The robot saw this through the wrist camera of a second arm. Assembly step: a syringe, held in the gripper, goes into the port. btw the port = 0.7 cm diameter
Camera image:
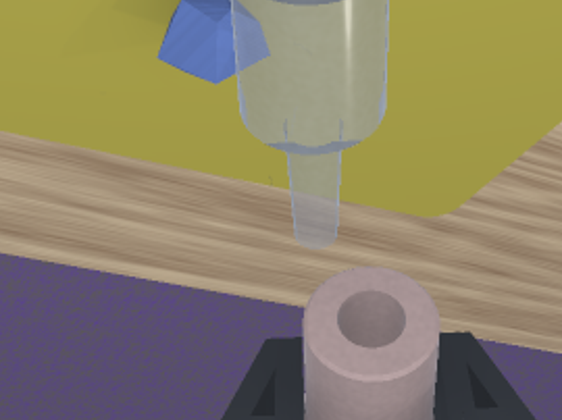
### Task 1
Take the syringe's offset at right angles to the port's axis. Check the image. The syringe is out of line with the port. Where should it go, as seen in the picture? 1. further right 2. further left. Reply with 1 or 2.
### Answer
1
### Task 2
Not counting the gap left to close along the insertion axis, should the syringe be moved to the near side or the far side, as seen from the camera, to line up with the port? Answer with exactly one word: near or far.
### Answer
near
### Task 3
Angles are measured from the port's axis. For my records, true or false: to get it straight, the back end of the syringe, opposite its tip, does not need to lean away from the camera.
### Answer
False
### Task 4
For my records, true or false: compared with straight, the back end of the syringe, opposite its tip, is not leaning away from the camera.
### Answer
True
